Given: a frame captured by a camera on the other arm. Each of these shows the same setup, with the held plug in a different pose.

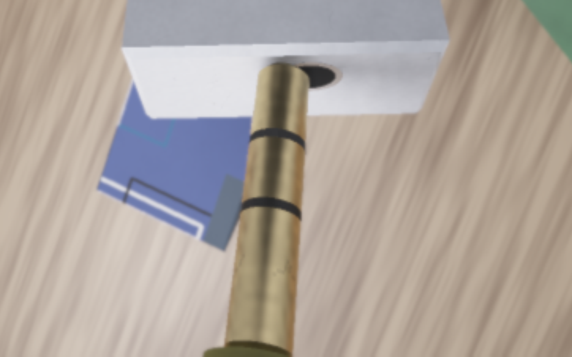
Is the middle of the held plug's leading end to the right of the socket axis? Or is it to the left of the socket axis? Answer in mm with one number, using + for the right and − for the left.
-3.0
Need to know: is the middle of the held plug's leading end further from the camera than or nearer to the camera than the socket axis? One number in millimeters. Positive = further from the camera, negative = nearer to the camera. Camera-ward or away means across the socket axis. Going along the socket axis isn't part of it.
-3.3
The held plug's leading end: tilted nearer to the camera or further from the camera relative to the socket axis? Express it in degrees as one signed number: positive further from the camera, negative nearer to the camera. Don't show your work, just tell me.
8

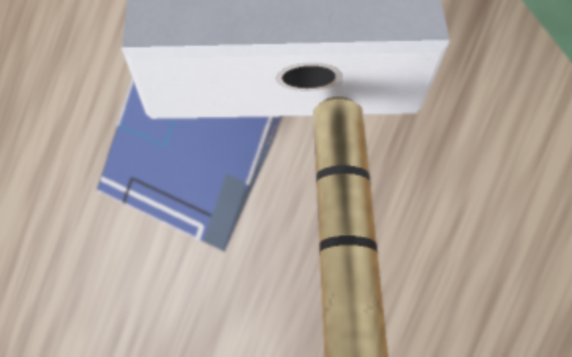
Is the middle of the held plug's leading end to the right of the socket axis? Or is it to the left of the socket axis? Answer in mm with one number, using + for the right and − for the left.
3.3
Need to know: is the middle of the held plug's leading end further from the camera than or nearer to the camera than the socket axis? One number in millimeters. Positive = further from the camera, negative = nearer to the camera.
3.5
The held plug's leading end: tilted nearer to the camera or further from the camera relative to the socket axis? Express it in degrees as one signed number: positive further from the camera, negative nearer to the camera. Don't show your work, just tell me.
4
